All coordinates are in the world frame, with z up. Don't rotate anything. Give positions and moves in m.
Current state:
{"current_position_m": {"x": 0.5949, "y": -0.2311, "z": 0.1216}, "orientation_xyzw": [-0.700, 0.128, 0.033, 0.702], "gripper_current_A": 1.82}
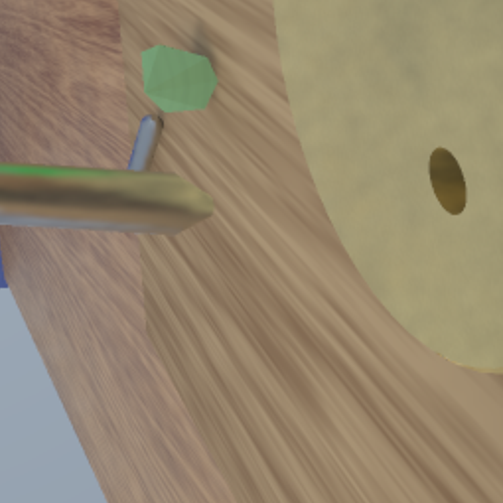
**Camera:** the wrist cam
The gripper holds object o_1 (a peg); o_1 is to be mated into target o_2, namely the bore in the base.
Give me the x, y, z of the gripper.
{"x": 0.5949, "y": -0.2311, "z": 0.1216}

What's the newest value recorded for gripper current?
1.82 A

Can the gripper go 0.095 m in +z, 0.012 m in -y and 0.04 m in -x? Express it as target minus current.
{"x": -0.0400, "y": -0.0120, "z": 0.0950}
